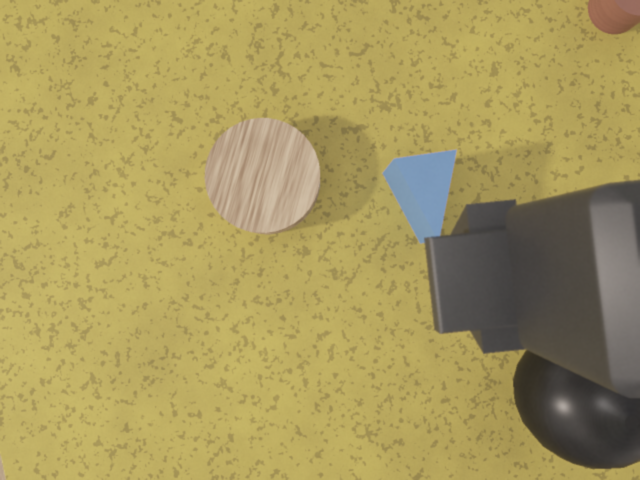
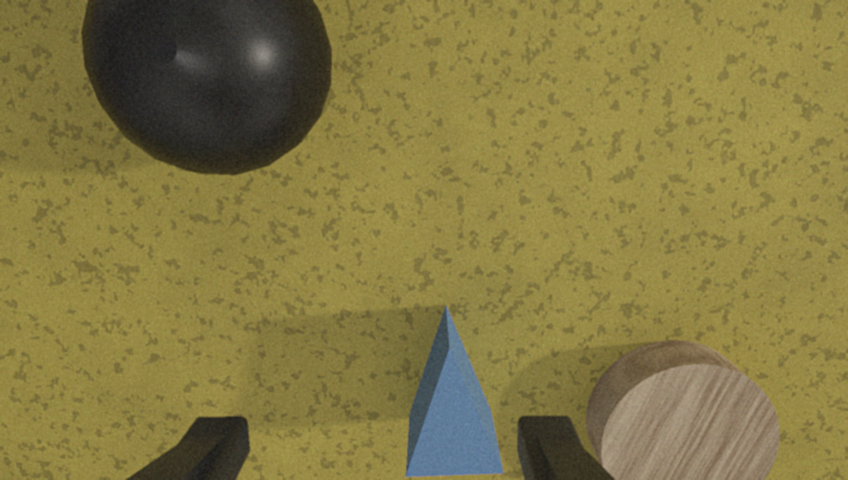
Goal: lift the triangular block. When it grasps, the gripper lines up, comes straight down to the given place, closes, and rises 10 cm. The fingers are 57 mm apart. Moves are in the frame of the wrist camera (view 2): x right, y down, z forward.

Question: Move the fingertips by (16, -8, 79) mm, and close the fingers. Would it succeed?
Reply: Yes

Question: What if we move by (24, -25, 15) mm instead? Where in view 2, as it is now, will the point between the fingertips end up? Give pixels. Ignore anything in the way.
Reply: (488, 308)
